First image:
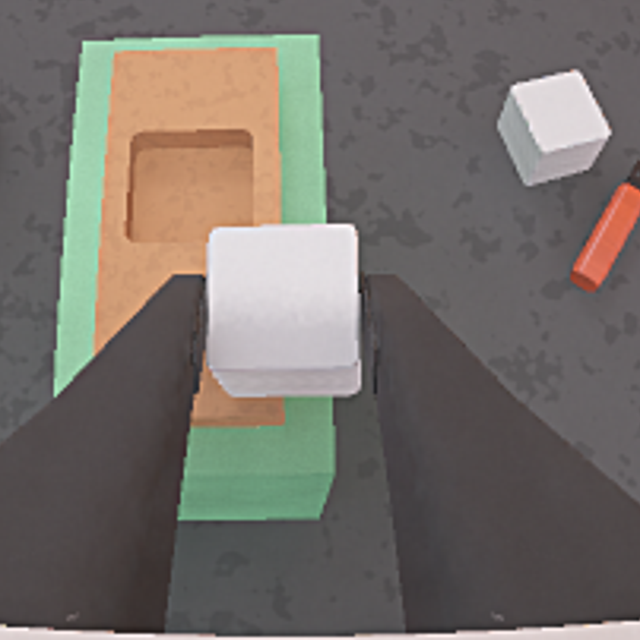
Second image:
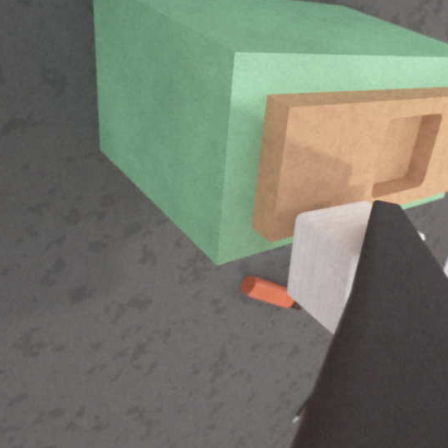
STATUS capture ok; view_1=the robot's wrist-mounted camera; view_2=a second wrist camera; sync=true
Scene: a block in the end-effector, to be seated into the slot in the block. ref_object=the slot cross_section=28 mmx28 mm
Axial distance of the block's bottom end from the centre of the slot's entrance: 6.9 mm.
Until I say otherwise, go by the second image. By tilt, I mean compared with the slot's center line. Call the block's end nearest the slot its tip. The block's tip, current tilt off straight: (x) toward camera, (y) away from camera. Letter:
y
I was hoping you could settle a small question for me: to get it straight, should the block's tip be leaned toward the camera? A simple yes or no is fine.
Yes
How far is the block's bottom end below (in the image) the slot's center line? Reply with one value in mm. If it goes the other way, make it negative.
37.8
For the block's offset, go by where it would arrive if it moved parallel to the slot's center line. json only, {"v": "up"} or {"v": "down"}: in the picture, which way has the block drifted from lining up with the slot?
{"v": "down"}
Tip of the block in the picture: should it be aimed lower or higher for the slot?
higher
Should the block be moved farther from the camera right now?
Yes
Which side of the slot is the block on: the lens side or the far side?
the lens side
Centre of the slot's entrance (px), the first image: (190, 184)
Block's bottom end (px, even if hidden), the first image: (292, 330)
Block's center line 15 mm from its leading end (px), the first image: (286, 310)
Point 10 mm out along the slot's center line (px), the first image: (186, 163)
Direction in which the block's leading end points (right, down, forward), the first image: [0.08, 0.30, 0.95]
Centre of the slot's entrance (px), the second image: (407, 155)
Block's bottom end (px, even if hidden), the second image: (327, 246)
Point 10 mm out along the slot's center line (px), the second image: (430, 167)
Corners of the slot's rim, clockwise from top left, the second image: (389, 118), (443, 112), (422, 185), (369, 199)
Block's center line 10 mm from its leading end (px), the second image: (349, 262)
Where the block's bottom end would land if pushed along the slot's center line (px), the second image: (312, 235)
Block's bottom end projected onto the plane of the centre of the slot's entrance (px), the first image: (292, 341)
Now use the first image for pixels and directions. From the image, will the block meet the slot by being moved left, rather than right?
Yes
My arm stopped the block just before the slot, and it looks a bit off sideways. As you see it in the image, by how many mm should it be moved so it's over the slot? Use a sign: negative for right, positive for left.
+17.9 mm
